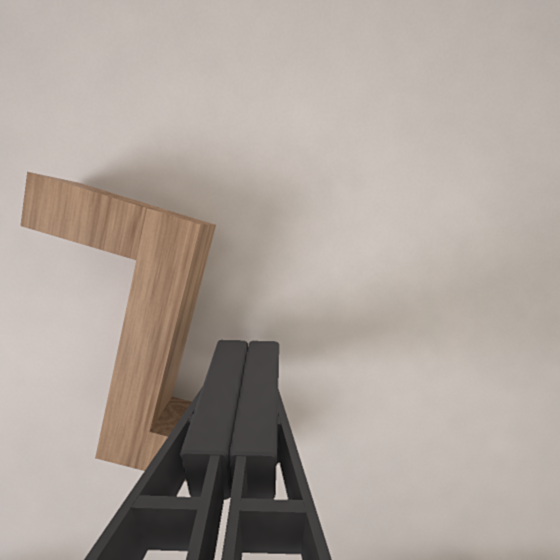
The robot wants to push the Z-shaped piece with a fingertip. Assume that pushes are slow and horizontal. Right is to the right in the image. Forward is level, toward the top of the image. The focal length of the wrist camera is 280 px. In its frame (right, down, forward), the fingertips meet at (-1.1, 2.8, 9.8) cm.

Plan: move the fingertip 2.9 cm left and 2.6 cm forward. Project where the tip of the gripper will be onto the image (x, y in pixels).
(160, 287)

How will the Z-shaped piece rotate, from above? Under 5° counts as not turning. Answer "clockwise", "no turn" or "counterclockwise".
counterclockwise

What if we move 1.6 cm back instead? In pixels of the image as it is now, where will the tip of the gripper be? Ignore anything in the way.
(249, 402)

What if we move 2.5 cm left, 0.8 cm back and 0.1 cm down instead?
(180, 379)

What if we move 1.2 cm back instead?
(249, 391)
